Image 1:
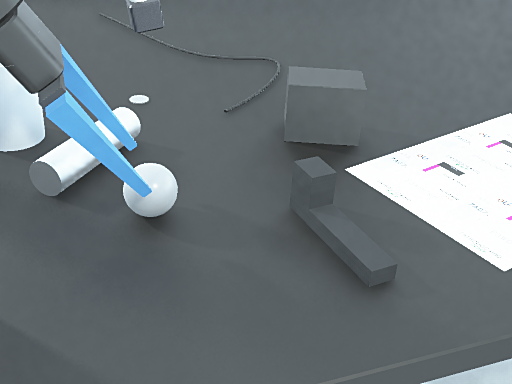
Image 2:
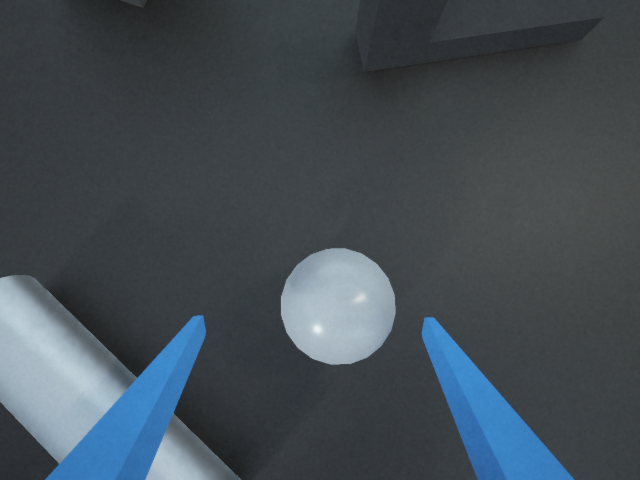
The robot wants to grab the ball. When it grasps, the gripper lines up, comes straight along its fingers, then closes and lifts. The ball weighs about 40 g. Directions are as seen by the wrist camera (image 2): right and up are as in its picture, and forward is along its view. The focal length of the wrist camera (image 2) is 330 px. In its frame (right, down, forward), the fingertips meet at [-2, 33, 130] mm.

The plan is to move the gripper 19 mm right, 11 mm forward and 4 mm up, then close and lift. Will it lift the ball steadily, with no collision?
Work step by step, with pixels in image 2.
Open fingertips: [258, 307] and [459, 309]
Their height above the table: 32 mm
Way in: clear.
The fingers overlap it by 19 mm from their tips.
Width at the pads: 48 mm
Once gripped, the pads press on it about 15° from head-on.
Weight: about 40 g
Center of mass: [337, 304]
The pads can hold that.
Answer: Yes
